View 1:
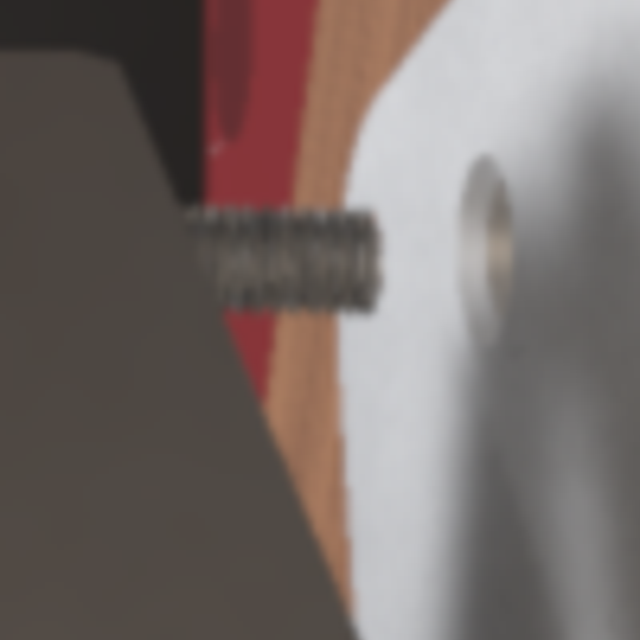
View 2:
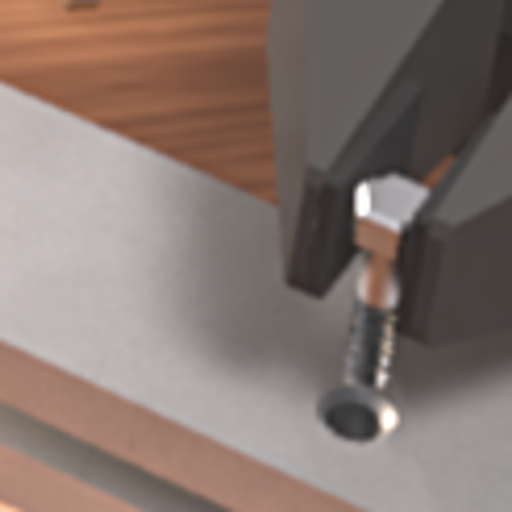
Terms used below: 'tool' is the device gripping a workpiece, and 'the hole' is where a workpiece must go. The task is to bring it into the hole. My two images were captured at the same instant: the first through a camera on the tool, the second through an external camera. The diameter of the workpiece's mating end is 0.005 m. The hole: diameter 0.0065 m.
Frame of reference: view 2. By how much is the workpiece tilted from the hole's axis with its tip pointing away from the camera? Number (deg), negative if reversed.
0
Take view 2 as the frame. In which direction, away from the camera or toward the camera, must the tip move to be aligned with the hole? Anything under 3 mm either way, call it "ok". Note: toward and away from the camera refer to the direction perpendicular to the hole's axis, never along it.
ok
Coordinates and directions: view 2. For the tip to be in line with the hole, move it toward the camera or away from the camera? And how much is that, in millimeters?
Toward, 0.6 mm
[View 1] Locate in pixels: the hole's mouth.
[483, 249]
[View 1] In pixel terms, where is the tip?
[371, 262]
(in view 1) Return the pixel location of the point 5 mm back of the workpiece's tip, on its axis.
[257, 260]
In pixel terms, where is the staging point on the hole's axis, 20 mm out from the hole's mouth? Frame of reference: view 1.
[28, 245]
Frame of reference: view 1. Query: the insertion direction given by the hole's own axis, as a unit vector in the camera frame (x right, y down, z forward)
[1.00, 0.01, -0.02]
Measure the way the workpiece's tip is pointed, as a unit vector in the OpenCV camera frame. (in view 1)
[1.00, 0.01, -0.02]
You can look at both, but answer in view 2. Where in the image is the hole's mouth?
[355, 414]
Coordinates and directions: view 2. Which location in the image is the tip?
[364, 375]
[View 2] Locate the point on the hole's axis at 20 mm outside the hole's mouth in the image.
[382, 268]
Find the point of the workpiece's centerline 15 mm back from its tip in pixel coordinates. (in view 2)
[385, 265]
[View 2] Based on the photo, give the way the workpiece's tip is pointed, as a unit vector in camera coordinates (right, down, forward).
[-0.14, 0.89, 0.44]
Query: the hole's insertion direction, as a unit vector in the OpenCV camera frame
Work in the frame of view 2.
[-0.14, 0.89, 0.43]
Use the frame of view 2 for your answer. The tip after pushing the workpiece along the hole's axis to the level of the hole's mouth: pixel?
[357, 411]
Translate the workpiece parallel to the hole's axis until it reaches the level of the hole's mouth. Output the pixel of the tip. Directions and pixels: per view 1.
[485, 263]
